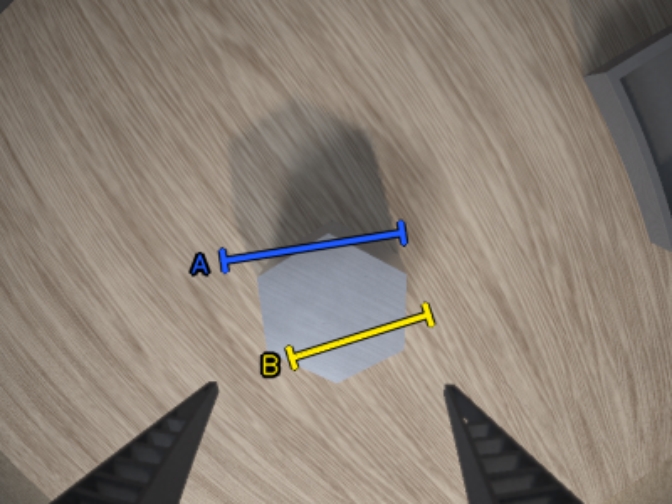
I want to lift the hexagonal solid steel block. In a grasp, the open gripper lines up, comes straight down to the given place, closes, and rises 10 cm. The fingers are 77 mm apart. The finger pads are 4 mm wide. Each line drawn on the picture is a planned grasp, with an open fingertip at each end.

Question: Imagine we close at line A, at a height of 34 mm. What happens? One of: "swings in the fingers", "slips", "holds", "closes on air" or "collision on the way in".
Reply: closes on air
